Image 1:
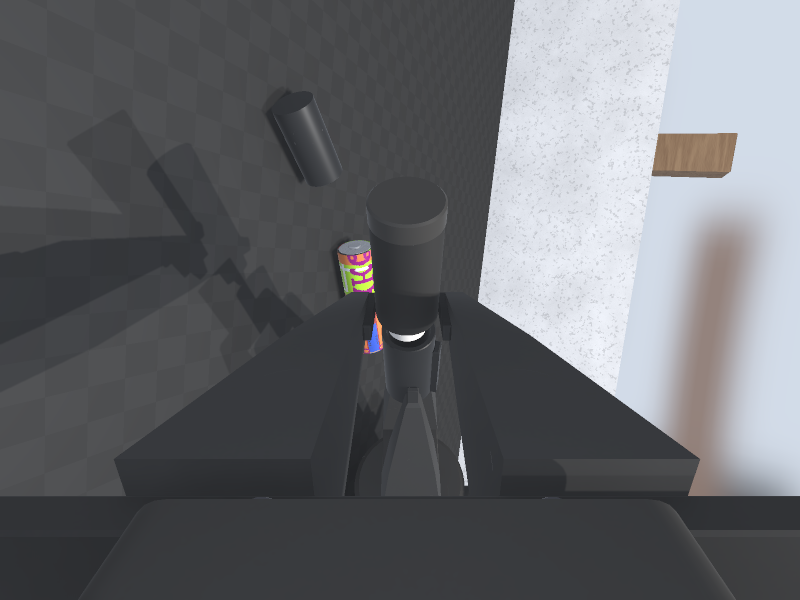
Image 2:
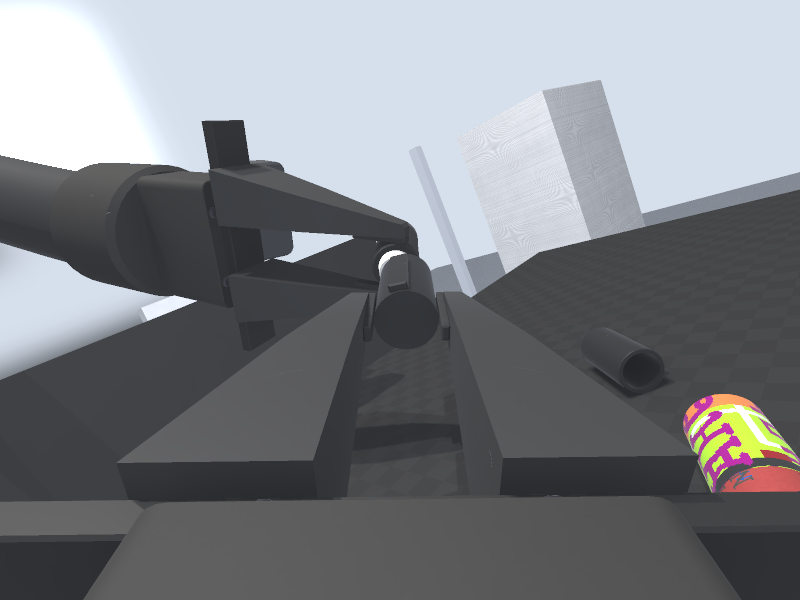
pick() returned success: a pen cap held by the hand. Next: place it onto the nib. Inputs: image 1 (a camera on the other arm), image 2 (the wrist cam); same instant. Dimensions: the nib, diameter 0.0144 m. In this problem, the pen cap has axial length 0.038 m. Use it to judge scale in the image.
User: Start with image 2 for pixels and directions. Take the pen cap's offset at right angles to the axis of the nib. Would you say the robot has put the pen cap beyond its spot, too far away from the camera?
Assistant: No
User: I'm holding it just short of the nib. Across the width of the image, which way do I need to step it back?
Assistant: To the left.
